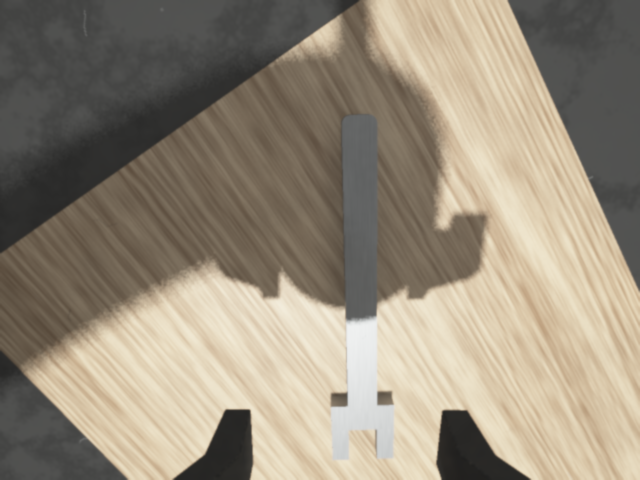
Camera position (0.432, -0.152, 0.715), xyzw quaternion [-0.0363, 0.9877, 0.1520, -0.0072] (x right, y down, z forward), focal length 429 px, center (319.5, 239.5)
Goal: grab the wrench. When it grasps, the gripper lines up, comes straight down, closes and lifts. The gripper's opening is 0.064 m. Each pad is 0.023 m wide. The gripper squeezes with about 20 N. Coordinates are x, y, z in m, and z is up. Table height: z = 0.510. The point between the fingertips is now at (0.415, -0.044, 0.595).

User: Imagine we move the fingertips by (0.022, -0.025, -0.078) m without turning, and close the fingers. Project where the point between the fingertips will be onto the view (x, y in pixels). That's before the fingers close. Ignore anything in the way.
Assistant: (297, 278)

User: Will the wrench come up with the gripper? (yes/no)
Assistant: no

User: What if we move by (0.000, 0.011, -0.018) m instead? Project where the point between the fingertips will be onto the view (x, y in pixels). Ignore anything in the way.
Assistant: (340, 425)

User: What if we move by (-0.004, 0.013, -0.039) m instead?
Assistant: (347, 397)

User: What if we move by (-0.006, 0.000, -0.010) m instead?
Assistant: (359, 419)

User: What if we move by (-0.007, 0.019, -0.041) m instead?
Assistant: (352, 406)

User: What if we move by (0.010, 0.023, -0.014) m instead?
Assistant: (312, 458)
